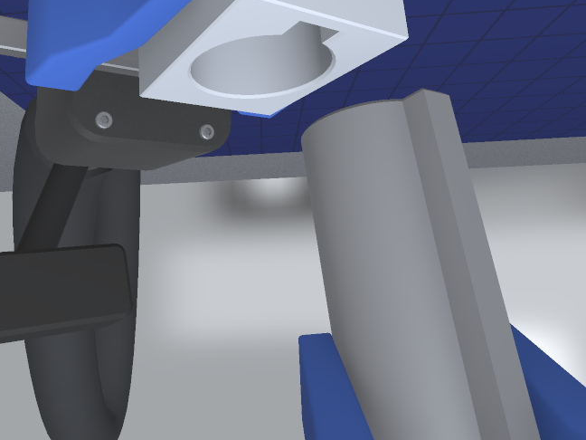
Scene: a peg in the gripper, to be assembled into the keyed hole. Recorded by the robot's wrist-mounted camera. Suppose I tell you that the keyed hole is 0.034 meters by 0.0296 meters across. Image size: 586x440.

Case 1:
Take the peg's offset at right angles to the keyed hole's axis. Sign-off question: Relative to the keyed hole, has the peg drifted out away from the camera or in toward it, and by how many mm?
Out away from the camera, 9.1 mm
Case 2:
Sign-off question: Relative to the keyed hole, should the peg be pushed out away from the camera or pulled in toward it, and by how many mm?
In toward the camera, 9.1 mm
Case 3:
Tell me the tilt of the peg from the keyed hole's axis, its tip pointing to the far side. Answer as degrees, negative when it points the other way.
4
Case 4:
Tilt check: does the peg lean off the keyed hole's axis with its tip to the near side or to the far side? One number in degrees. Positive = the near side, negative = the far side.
-4
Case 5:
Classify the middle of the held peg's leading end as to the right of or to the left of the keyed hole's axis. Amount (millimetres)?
20.2 mm right
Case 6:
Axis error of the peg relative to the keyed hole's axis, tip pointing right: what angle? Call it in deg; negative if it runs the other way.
-3
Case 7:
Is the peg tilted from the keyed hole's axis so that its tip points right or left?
left
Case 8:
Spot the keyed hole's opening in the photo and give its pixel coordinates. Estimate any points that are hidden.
[260, 71]
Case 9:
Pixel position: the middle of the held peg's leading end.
[364, 126]
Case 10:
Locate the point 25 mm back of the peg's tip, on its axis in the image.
[387, 242]
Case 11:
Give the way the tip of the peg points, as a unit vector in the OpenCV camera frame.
[-0.10, -0.95, 0.30]
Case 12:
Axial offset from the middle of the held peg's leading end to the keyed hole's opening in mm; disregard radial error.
11.9 mm
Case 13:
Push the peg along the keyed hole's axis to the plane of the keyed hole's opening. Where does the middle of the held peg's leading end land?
[357, 74]
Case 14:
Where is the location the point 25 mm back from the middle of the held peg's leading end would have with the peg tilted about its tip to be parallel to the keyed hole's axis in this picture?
[379, 244]
